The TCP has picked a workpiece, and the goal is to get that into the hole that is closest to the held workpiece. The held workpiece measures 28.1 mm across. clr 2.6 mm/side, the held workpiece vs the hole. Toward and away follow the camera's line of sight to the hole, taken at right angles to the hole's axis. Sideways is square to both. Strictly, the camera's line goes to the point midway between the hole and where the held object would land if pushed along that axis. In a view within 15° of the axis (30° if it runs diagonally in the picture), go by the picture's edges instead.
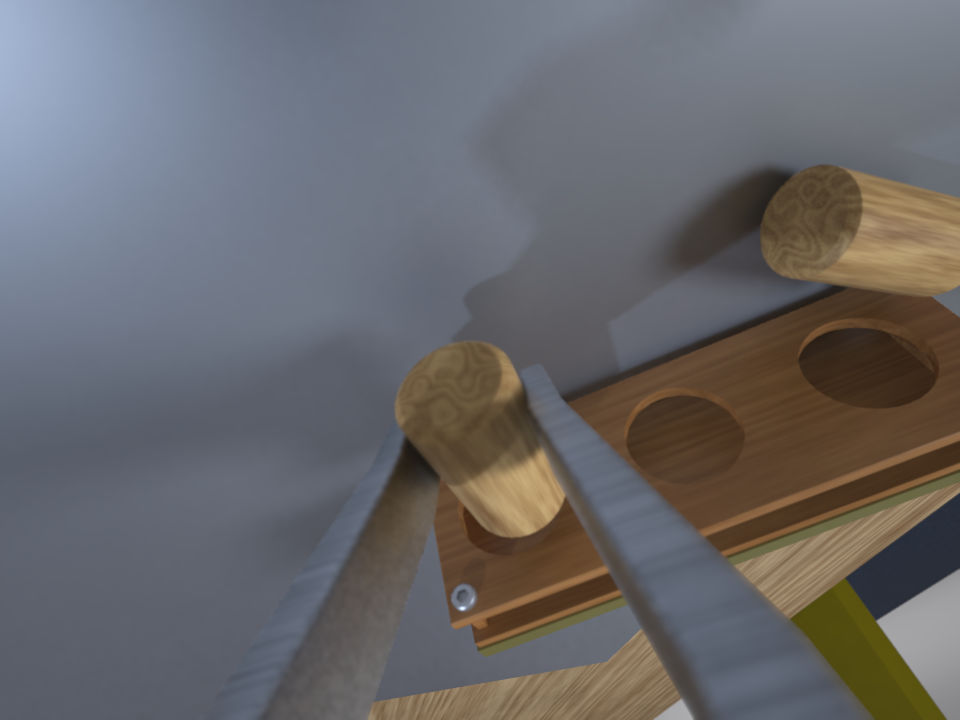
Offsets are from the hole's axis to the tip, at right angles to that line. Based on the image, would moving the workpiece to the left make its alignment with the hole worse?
No

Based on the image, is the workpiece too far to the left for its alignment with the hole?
No

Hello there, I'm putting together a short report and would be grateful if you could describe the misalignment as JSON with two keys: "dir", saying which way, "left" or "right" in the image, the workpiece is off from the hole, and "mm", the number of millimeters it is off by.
{"dir": "right", "mm": 3.8}

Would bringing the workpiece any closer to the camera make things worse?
Yes

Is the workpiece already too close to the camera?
Yes

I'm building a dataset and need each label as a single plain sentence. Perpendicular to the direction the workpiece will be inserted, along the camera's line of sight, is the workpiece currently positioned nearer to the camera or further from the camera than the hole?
It is positioned nearer to the camera.
